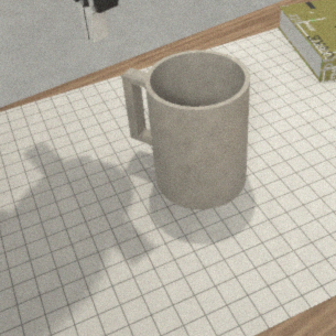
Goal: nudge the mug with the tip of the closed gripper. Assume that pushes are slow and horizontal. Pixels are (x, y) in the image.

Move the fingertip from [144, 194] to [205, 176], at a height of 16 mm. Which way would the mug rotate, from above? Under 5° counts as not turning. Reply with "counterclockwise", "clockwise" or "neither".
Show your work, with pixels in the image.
In the image, it goes mostly right.
The center of mass is at [192, 133]. Projected to the push's height, it's at [193, 159].
The push's line passes below the center of mass.
Pushing right, below the center of mass, turns it counterclockwise.
Answer: counterclockwise
